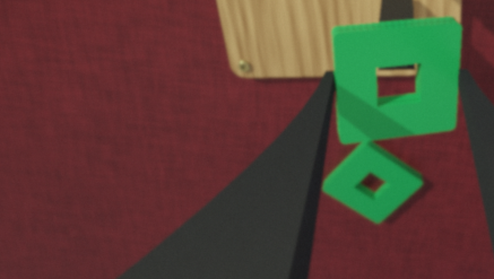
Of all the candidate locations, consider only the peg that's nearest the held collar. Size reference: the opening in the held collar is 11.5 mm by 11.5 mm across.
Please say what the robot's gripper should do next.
Tilt the held collar's back end 13° left, pivoting on its leading end. Move the held collar 1.2 mm farther from the camera. Then push it straight on.
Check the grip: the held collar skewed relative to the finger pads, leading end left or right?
left
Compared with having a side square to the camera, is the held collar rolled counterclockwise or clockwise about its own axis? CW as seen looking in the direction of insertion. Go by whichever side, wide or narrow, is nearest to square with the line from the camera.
clockwise
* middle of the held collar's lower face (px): (394, 76)
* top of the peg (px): (396, 56)
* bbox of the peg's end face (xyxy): [383, 45, 408, 67]
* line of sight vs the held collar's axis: 31°
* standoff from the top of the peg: 14.0 mm
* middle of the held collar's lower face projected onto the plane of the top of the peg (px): (395, 53)
